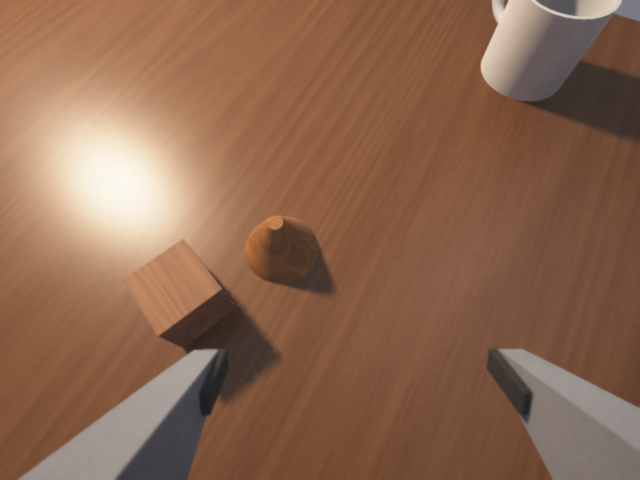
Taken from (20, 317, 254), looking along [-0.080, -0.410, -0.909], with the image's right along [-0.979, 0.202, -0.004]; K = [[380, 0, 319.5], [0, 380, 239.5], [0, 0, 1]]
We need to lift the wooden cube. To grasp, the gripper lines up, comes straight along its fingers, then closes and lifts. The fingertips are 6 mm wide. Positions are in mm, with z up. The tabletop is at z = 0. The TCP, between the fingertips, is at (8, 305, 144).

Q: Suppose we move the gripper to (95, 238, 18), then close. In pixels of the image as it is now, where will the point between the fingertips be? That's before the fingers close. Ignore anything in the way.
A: (180, 306)

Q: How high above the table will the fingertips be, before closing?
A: 18 mm

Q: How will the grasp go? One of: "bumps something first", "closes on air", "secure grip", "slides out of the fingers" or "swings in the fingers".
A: slides out of the fingers

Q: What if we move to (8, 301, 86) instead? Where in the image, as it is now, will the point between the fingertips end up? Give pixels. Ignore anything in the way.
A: (343, 365)

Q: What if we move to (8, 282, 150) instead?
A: (339, 274)

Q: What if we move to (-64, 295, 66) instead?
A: (480, 327)

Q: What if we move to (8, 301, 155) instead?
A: (357, 336)

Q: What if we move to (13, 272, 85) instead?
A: (317, 303)

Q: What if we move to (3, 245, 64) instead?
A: (326, 262)
